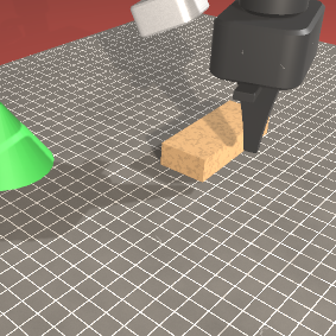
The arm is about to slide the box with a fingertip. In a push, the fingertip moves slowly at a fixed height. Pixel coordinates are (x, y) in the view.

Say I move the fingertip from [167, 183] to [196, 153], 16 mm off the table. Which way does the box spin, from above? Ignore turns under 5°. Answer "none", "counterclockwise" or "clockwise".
none
